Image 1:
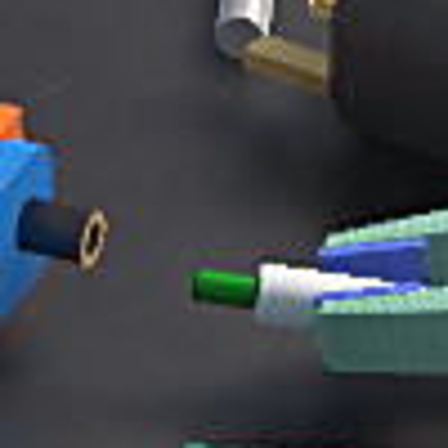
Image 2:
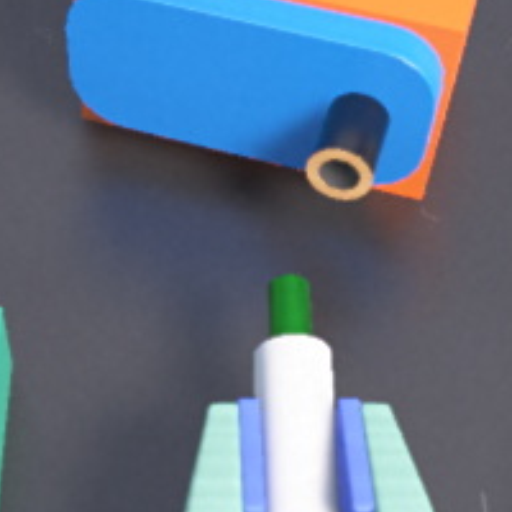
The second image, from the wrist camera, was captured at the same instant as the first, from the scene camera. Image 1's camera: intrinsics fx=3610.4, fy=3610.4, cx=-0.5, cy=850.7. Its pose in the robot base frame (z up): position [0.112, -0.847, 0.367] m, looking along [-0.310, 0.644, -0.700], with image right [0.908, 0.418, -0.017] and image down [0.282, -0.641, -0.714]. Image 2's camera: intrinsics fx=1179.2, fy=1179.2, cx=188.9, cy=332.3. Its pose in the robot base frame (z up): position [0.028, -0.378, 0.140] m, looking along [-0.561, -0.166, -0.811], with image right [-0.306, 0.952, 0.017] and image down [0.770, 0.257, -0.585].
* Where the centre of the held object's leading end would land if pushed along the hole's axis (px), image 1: (87, 257)
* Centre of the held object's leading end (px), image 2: (288, 281)
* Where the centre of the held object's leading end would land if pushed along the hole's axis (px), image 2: (322, 182)
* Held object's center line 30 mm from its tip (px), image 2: (298, 494)

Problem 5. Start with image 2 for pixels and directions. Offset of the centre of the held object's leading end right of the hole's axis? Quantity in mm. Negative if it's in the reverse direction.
-1.9

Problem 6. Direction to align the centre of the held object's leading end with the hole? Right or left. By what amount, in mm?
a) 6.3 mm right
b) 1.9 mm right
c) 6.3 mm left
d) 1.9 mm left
b
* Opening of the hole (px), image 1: (92, 239)
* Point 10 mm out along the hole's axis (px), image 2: (321, 226)
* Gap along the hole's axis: 18.8 mm

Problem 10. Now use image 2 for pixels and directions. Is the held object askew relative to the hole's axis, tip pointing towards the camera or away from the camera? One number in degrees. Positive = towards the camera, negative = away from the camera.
+4
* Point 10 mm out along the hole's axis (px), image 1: (148, 253)
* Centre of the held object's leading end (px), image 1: (192, 284)
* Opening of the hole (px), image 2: (339, 174)
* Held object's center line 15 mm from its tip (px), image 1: (283, 297)

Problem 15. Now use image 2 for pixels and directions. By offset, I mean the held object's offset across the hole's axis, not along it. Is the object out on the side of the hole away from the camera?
Yes

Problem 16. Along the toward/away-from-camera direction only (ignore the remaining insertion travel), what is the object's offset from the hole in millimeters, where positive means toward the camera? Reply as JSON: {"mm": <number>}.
{"mm": -2.4}
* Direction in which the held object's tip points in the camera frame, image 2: [0.00, -0.87, 0.50]

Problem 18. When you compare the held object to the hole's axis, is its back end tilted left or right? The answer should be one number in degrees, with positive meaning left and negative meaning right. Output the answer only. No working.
-18

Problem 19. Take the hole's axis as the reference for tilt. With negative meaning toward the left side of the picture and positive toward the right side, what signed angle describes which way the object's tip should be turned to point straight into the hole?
+18°
